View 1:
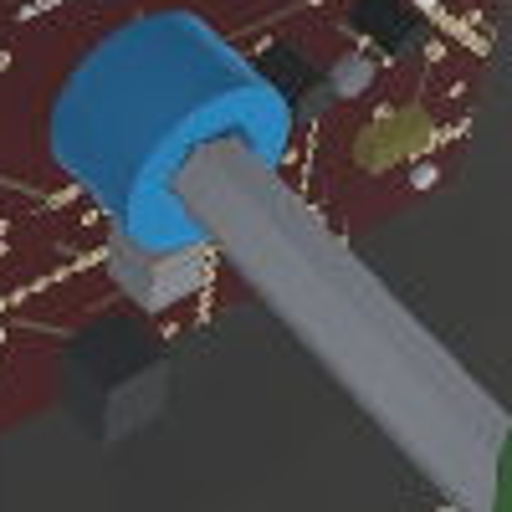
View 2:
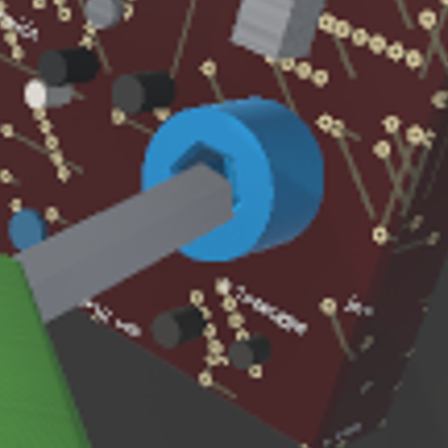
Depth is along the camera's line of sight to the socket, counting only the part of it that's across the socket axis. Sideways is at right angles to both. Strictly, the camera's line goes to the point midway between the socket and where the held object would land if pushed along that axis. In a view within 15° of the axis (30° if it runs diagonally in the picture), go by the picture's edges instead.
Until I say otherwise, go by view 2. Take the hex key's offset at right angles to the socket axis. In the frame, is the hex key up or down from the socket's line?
It's down from the line in the frame.
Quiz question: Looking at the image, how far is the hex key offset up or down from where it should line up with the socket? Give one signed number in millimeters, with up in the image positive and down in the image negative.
-1.4 mm
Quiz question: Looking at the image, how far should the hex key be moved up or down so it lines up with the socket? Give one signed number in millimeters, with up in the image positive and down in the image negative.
+1.4 mm
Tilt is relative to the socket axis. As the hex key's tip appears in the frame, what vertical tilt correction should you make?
Tip tilted down
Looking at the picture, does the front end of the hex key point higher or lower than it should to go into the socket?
higher
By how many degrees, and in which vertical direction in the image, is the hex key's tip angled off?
8° up
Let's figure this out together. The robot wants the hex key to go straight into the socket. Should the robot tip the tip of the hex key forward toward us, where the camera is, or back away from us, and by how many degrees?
Forward toward us, 2 degrees.
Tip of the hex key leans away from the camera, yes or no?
Yes
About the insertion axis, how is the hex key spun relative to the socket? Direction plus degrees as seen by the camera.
CW 10°
